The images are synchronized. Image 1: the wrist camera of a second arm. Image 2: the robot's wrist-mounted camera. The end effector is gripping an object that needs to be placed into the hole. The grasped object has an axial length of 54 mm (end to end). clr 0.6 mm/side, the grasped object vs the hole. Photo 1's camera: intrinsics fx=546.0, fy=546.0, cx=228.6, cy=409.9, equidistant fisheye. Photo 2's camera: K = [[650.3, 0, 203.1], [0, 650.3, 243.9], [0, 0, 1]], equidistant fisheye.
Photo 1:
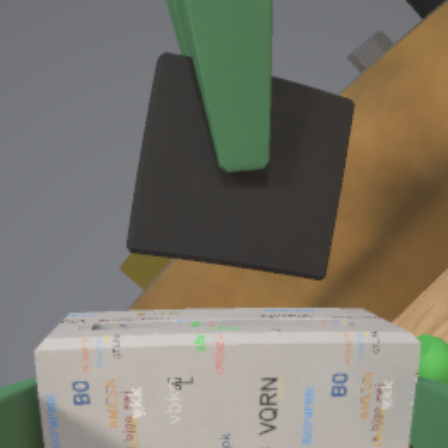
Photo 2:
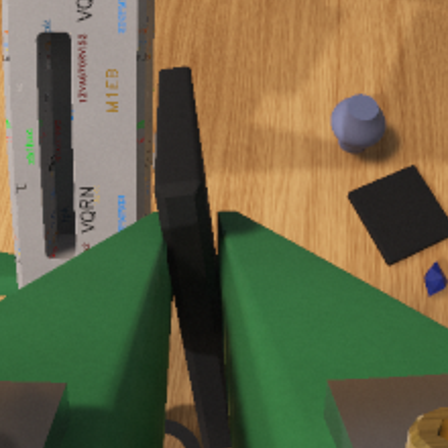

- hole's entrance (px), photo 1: (226, 322)
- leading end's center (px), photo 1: (228, 265)
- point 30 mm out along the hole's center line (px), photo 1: (227, 182)
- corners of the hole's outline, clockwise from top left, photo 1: (95, 323), (347, 318), (359, 325), (90, 330)
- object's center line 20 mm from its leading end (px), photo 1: (240, 193)
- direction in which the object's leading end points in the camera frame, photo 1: [-0.16, 0.94, 0.29]
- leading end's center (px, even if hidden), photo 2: (191, 183)
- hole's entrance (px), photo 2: (56, 151)
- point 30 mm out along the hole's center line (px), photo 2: (29, 192)
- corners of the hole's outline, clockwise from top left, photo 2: (36, 32), (70, 32), (76, 259), (46, 259)
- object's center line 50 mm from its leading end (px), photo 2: (202, 326)
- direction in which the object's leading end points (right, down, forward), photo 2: [-0.05, -0.54, 0.84]
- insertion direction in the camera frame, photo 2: [-0.03, -0.40, 0.91]
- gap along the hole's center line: 9.6 mm
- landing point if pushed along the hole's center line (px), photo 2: (191, 170)
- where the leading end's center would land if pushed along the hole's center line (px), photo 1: (228, 300)
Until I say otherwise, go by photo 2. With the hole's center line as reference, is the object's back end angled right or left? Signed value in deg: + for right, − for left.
4
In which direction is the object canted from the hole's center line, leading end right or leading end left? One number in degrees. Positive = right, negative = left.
-4
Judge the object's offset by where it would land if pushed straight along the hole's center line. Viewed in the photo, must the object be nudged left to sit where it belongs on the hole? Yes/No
Yes
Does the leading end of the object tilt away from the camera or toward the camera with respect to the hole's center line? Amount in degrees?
toward, 8°
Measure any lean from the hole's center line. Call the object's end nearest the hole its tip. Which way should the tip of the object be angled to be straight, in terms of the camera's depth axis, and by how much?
Away from the camera, 8°
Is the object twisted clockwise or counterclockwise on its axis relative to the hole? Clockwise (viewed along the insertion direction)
counterclockwise
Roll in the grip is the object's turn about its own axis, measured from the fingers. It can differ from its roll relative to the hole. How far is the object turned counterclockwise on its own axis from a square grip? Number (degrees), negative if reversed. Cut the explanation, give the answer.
7
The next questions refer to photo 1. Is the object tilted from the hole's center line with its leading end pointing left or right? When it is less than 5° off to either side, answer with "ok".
left
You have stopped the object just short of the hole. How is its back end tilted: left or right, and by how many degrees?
Right, 9°
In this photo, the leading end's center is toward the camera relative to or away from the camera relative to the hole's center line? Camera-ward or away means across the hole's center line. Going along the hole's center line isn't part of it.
away
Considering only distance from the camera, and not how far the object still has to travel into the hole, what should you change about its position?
Move it closer to the camera
